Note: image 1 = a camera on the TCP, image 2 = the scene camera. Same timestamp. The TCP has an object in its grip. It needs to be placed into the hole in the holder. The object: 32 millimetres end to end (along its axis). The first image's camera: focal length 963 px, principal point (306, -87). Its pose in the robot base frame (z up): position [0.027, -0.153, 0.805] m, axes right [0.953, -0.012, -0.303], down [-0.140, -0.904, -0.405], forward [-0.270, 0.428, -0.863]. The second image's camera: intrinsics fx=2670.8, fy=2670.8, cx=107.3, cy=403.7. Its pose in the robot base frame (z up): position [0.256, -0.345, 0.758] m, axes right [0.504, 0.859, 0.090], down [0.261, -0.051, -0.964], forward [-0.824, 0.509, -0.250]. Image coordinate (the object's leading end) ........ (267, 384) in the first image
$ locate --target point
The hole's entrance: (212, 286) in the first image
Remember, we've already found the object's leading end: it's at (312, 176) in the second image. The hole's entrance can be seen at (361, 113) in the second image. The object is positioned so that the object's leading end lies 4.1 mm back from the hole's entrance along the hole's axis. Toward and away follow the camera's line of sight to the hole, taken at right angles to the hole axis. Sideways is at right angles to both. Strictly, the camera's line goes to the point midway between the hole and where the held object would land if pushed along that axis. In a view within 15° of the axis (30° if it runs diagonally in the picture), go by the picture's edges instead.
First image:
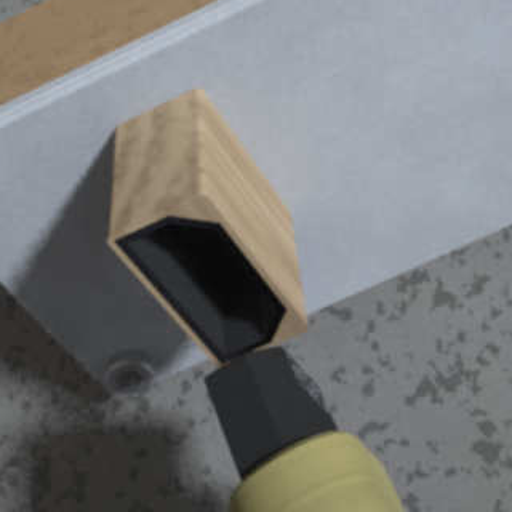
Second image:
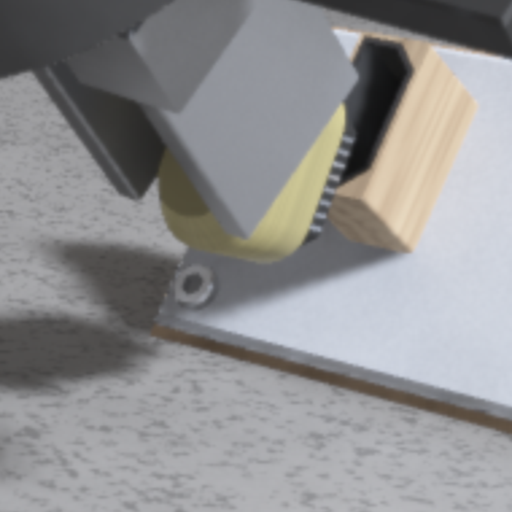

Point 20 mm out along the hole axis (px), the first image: (222, 490)
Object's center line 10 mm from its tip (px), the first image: (310, 486)
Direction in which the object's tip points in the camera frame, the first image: [-0.42, -0.60, 0.68]
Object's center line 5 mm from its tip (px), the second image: (296, 171)
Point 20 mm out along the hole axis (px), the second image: (291, 34)
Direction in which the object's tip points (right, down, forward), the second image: [0.45, 0.04, 0.89]
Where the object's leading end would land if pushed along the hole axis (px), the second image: (326, 191)
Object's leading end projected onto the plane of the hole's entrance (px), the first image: (264, 349)
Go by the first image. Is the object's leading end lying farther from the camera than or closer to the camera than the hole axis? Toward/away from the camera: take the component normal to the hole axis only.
Farther
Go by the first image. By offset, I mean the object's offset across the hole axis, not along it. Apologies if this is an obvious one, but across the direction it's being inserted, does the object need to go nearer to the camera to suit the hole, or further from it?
nearer
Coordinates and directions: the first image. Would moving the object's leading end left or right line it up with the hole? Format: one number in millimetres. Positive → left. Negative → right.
5
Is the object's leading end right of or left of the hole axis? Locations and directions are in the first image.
Right
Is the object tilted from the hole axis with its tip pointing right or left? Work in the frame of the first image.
Left
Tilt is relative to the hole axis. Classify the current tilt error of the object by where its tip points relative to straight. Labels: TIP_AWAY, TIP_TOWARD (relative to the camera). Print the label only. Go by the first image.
TIP_TOWARD
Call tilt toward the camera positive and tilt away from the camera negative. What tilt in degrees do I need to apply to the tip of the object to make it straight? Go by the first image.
-13.0°
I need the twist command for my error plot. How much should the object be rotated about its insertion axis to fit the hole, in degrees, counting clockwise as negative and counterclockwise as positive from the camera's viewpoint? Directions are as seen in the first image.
5.2°
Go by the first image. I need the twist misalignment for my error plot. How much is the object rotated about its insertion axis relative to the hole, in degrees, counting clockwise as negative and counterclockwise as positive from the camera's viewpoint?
-5.2°
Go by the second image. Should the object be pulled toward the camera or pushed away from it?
pushed
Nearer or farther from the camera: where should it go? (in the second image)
farther
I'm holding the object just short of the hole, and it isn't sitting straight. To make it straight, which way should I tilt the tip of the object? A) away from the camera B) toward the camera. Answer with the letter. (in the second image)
B
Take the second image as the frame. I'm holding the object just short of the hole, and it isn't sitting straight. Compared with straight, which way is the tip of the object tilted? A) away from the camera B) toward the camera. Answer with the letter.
A
